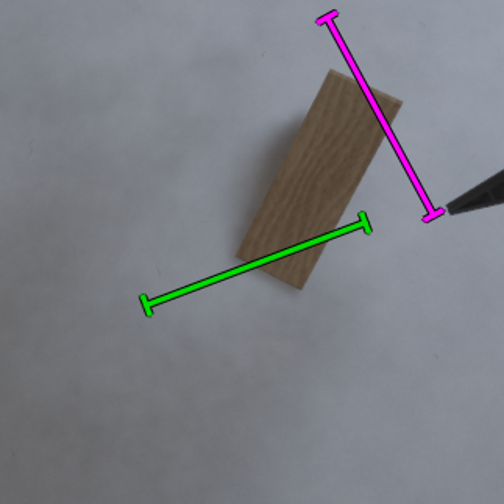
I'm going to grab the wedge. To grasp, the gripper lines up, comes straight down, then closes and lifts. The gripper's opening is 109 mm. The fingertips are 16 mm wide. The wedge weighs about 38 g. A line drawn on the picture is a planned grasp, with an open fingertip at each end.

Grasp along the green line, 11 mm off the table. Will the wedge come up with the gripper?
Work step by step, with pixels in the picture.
Open fingertips: (146, 305) and (365, 222)
Way in: clear.
The fingers overlap it by 7 mm from their tips.
They only catch its edge, so the first finger pushes it aside.
Answer: No
